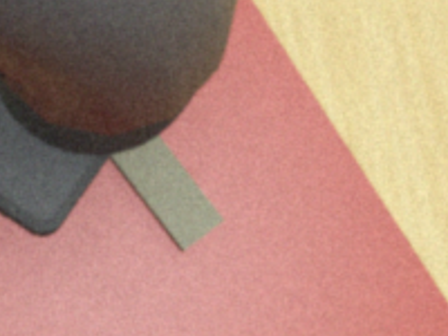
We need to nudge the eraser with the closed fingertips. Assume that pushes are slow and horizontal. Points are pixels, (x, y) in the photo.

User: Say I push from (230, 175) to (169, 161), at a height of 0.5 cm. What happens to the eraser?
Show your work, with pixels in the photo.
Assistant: In the photo, it goes mostly left.
The center of mass is at (164, 186).
The push's line passes above the center of mass.
Pushing left, above the center of mass, turns it counterclockwise.
Answer: It slides, and turns counterclockwise by about 20° (seen from above).
